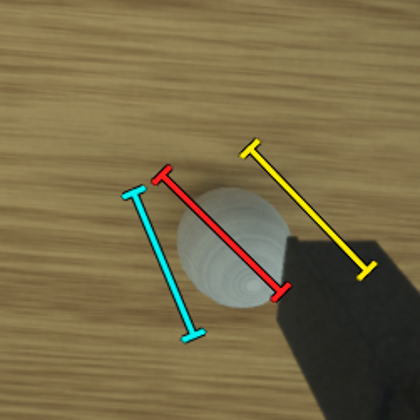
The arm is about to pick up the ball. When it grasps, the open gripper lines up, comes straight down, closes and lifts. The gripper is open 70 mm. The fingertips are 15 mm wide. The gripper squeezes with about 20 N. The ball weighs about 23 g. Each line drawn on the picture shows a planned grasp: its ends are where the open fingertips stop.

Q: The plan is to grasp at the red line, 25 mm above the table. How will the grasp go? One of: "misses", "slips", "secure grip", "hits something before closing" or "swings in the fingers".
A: secure grip
